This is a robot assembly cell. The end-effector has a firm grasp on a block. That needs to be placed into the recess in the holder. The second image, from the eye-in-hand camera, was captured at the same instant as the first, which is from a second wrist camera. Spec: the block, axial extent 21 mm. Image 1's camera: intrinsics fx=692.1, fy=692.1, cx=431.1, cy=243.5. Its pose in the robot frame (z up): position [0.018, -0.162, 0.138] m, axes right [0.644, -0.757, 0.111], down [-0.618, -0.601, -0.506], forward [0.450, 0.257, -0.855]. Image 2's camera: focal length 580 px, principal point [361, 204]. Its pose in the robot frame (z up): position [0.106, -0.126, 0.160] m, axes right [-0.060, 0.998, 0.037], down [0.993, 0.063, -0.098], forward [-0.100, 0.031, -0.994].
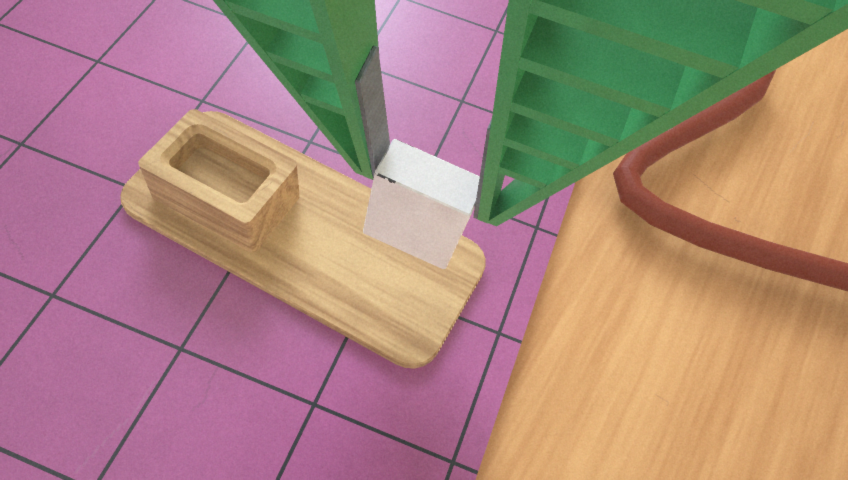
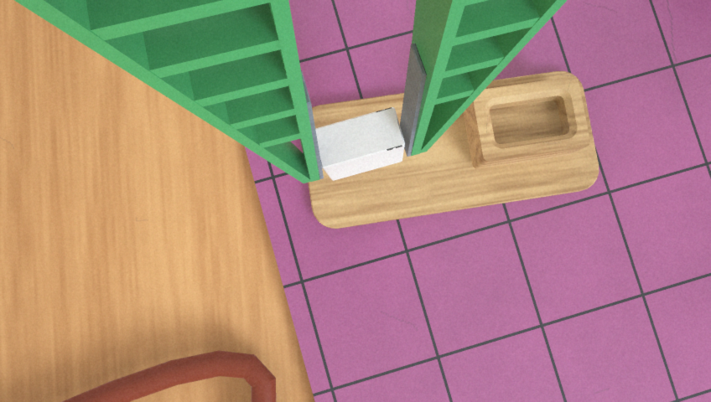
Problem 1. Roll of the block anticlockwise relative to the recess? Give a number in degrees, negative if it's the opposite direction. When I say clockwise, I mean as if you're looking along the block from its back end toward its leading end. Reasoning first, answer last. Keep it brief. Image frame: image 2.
Across its leading end, its midline runs from [327, 164] to [398, 144]
Matched to the recess, that would run from [326, 160] to [399, 148]
So it's rolled about 6° anticlockwise
Final answer: +6
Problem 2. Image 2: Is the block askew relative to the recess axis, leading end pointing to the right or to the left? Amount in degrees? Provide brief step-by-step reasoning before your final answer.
Leading end at [362, 154]
20 mm back along its center line: [358, 138]
If it were straight, that would be at [366, 137]
The difference has a component of 7.7 px to the left
At about 4.72 px/mm, that's 7.7 / 4.72 = 1.6 mm
Its back end leans asin(1.6 / 20) = 5° that way, so its leading end points to the right
Final answer: right, 5°
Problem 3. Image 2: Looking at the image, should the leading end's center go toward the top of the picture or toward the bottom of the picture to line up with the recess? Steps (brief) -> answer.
Leading end at [362, 154], recess at [531, 118]
Gap along the axis ≈ 4.4 mm
Pushed straight in, it lands at [362, 157]
Its miss has a component of 40.6 px toward the bottom of the picture
Scale that way ≈ 3.84 px/mm
Offset = 40.6 / 3.84 = 10.6 mm
Final answer: up
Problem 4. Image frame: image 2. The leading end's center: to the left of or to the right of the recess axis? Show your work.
Leading end at [362, 154], recess at [531, 118]
Gap along the axis ≈ 4.4 mm
Pushed straight in, it lands at [362, 157]
Its miss has a component of 169.9 px to the left
Scale that way ≈ 3.89 px/mm
Offset = 169.9 / 3.89 = 43.7 mm
Final answer: left
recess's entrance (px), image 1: [218, 163]
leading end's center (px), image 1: [411, 235]
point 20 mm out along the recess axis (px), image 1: [202, 99]
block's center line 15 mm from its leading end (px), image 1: [424, 195]
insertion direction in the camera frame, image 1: [-0.11, 0.51, 0.86]
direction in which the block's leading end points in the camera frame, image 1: [-0.19, 0.47, 0.86]
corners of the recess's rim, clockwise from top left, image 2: [489, 104], [565, 93], [572, 132], [497, 143]
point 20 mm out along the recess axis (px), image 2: [560, 96]
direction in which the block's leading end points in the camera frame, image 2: [0.05, 0.08, 1.00]
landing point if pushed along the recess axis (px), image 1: [409, 246]
